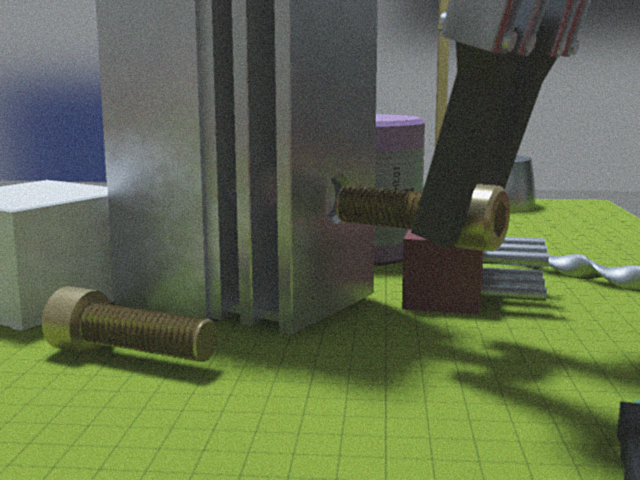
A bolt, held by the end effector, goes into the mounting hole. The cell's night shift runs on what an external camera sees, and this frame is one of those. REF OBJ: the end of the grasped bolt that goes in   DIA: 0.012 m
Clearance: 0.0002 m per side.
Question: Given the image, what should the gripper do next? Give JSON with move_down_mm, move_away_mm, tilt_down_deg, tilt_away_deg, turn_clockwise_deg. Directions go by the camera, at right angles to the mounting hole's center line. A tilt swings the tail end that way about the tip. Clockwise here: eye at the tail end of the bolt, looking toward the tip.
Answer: {"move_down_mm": -1.4, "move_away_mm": 4.0, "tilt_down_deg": 0, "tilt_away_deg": 1, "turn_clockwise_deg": 0}
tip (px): (344, 203)
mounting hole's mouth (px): (338, 198)
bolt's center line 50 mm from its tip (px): (497, 219)
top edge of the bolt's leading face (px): (346, 185)
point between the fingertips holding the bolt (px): (453, 228)
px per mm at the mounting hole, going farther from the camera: 1.6
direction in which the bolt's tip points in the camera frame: [-0.84, -0.12, 0.54]
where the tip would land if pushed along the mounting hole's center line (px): (331, 202)
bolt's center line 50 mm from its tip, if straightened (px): (498, 218)
